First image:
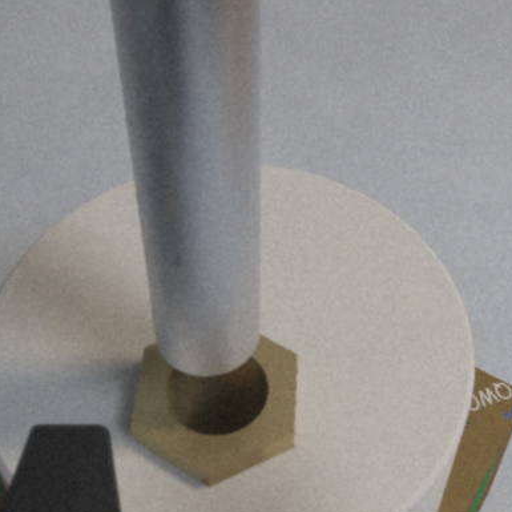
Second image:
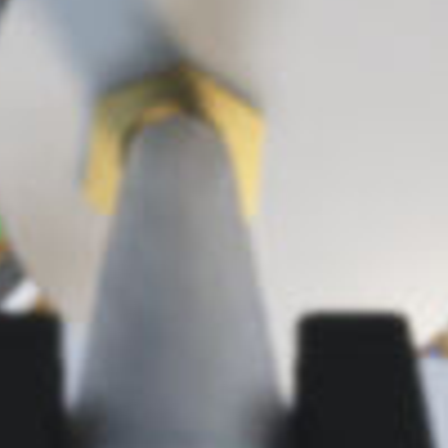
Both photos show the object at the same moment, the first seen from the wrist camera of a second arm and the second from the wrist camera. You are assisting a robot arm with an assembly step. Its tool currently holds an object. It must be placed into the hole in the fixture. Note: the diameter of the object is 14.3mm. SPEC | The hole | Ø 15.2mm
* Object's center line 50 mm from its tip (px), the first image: (189, 42)
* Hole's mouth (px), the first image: (217, 389)
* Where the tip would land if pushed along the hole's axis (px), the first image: (211, 382)
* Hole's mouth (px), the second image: (174, 160)
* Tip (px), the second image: (179, 169)
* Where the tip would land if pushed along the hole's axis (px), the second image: (179, 151)
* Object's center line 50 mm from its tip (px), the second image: (179, 272)
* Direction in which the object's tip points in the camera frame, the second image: [0.00, -0.07, 1.00]
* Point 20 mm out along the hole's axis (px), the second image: (174, 190)
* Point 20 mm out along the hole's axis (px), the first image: (212, 308)
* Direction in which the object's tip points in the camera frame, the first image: [-0.05, 0.66, 0.75]
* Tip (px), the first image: (208, 331)
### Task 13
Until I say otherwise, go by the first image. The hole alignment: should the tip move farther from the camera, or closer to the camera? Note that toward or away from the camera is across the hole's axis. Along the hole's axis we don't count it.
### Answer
Closer
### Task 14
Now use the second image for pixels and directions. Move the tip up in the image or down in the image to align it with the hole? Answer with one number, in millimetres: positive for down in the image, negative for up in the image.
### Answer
1.3
